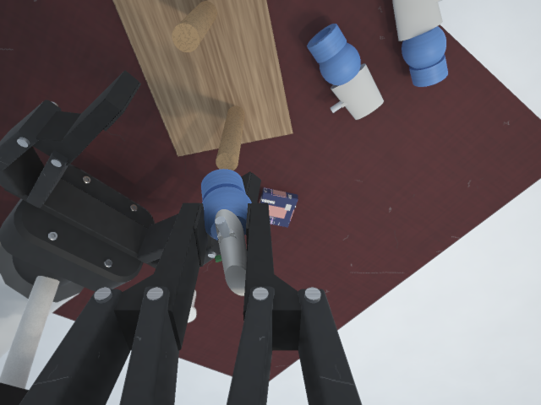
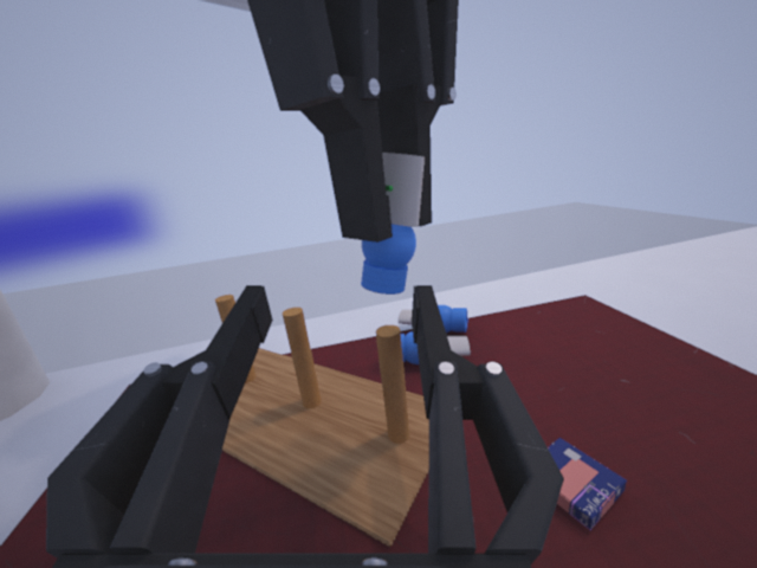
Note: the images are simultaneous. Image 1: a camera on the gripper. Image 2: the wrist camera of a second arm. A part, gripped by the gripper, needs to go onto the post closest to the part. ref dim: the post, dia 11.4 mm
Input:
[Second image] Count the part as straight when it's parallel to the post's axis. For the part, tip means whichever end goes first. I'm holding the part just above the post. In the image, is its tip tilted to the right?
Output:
No
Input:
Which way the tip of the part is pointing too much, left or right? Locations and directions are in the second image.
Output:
It points too much to the left.
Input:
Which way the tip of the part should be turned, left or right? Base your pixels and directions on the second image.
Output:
It should be turned to the right.
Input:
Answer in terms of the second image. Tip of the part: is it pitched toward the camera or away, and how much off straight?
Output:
Toward, 4°
